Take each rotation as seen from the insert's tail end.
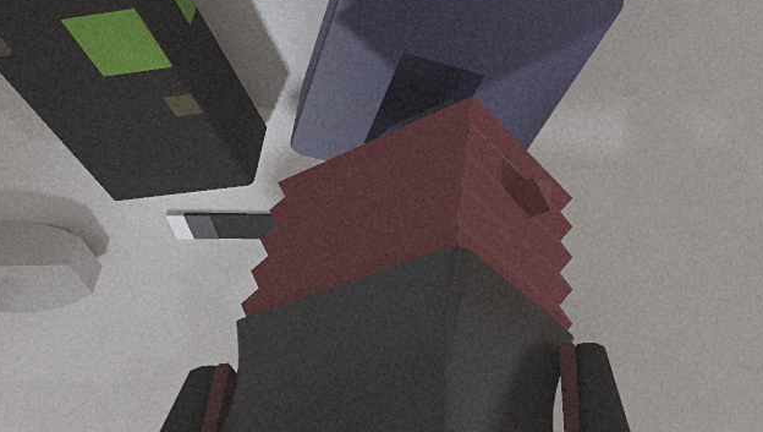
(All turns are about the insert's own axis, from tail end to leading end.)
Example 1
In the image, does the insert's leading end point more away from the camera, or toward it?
away

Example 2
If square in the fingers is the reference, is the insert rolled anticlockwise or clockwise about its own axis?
anticlockwise

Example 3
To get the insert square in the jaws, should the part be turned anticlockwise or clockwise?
clockwise
